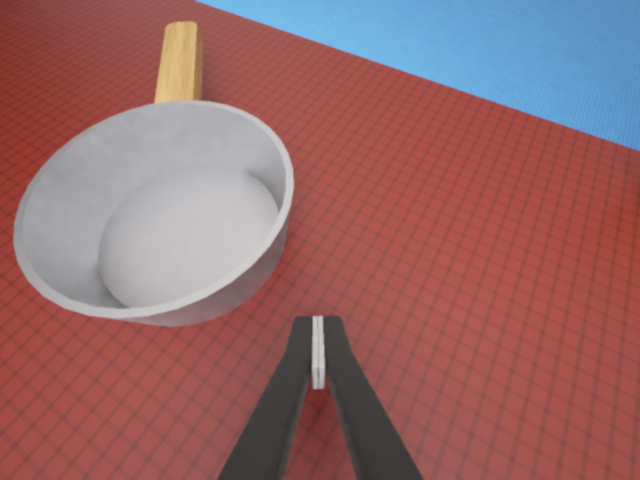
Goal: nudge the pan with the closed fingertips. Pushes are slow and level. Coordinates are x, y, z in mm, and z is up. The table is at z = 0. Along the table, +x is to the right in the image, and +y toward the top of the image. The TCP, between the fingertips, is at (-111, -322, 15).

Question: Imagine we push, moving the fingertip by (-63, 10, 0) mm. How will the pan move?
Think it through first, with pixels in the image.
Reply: The push goes from (317, 325) to (186, 303).
In the image, it goes mostly left.
The center of mass is at (184, 207).
The push's line passes below the center of mass.
Pushing left, below the center of mass, turns it clockwise.
Answer: It slides, and turns clockwise by about 20° (seen from above).
